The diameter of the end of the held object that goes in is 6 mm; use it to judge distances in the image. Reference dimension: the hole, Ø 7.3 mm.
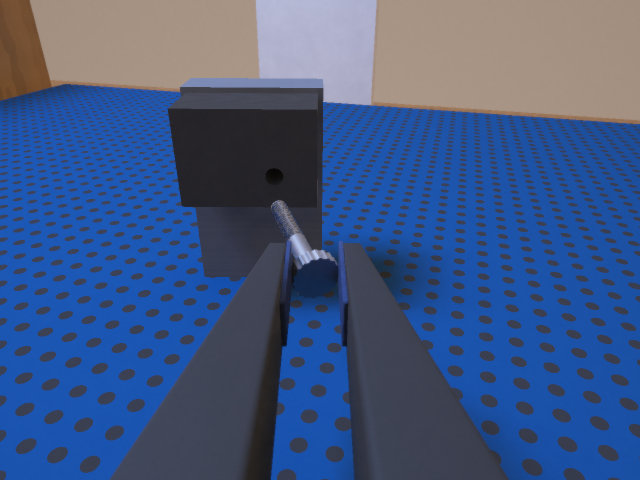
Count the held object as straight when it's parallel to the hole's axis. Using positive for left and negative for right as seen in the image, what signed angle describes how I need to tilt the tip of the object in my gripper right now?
-20.1°
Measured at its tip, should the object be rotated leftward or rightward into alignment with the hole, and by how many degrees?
Rightward, 20.1°
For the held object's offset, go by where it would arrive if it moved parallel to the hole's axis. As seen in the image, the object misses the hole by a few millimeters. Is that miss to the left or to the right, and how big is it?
To the right, 3.8 mm
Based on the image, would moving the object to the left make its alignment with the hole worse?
No
